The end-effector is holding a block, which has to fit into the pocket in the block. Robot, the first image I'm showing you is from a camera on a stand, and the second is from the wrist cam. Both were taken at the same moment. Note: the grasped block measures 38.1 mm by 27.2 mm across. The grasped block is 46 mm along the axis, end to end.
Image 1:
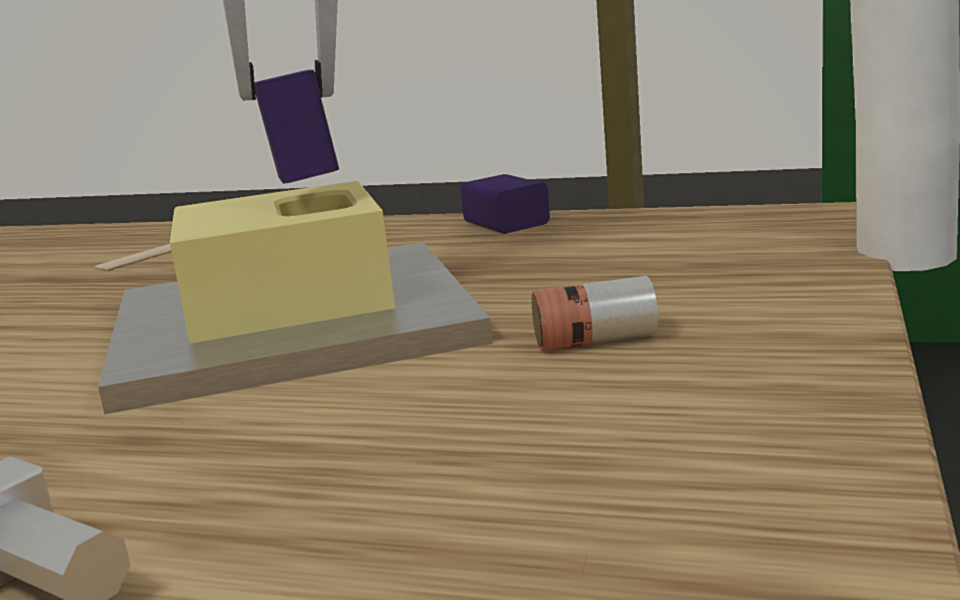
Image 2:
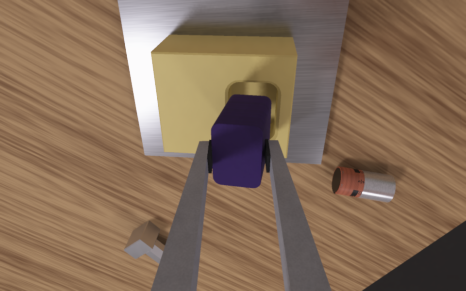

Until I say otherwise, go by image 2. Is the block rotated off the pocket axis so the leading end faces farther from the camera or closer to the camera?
farther
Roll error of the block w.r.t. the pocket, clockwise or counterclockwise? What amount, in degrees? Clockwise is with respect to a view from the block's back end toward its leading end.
counterclockwise, 1°
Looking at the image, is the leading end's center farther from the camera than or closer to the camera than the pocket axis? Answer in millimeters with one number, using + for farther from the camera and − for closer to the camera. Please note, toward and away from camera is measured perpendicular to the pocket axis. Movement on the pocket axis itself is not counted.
-0.5
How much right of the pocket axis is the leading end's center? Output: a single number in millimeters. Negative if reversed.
-1.0
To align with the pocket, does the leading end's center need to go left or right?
right
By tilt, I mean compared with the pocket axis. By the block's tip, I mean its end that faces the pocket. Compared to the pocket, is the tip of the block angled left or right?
Right.
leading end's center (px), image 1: (308, 173)
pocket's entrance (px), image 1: (314, 202)
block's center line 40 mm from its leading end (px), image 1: (286, 89)
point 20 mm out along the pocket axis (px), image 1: (308, 161)
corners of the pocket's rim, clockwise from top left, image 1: (276, 199), (343, 189), (355, 206), (282, 217)
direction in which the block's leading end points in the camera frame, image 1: [0.22, 0.94, 0.27]
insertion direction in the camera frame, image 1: [0.10, 0.95, 0.31]
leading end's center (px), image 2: (249, 122)
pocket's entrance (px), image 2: (252, 113)
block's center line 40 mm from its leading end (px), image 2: (238, 151)
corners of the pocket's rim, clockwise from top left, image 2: (227, 82), (279, 84), (274, 142), (228, 140)
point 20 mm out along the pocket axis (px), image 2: (250, 127)
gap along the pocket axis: 14.0 mm
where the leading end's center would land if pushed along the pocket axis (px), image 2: (250, 113)
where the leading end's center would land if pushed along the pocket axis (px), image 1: (312, 202)
